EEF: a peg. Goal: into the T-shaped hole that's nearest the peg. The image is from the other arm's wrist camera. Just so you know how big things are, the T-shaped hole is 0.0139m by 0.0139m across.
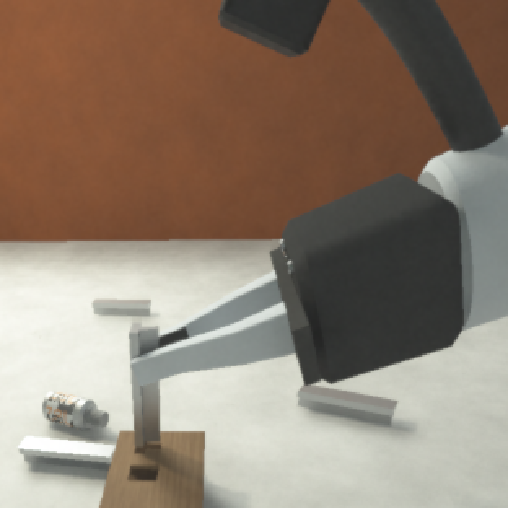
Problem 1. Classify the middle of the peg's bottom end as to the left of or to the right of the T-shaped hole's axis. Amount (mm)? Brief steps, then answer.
Tip at (148, 440), T-shaped hole at (148, 446)
Gap along the axis ≈ 3.8 mm
Pushed straight in, it lands at (148, 446)
Its miss has a component of 0.1 px to the right
Scale that way ≈ 1.85 px/mm
Offset = 0.1 / 1.85 = 0.1 mm
Answer: Right, 0.1 mm
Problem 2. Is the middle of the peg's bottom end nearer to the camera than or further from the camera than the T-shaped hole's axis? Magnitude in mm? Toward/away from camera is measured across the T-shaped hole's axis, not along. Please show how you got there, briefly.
Tip at (148, 440), T-shaped hole at (148, 446)
Gap along the axis ≈ 3.8 mm
Pushed straight in, it lands at (148, 446)
Its miss has a component of 0.0 px further from the camera
Scale that way ≈ 0.97 px/mm
Offset = 0.0 / 0.97 = 0.0 mm
Answer: 0.0 mm
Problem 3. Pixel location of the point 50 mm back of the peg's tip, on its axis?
(145, 348)
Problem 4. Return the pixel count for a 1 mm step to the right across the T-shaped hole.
1.9
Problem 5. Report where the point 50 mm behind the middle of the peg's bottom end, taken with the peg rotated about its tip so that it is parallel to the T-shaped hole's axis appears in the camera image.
(145, 348)
